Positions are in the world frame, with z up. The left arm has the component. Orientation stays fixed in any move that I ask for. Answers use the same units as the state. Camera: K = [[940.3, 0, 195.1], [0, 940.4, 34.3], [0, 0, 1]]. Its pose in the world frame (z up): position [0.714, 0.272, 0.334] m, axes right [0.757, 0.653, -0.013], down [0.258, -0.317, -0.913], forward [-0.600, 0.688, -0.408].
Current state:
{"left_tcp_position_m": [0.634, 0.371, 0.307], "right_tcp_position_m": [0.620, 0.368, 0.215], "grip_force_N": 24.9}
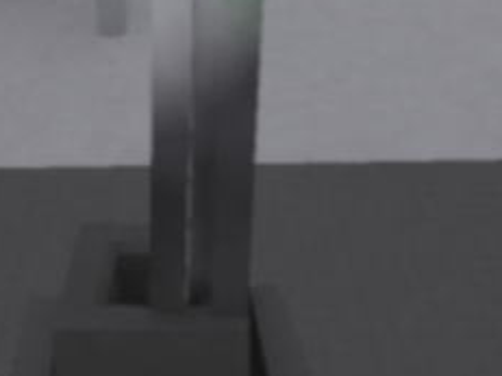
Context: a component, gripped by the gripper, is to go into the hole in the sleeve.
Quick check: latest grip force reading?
24.9 N
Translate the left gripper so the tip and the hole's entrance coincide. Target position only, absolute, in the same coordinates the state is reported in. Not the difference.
[0.625, 0.370, 0.306]
